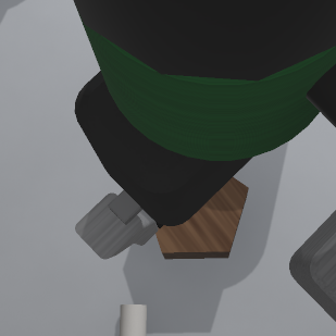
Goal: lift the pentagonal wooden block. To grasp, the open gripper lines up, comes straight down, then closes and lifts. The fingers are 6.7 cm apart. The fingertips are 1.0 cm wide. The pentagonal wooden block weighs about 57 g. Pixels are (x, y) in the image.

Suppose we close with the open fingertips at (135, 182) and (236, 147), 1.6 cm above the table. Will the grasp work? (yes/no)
no
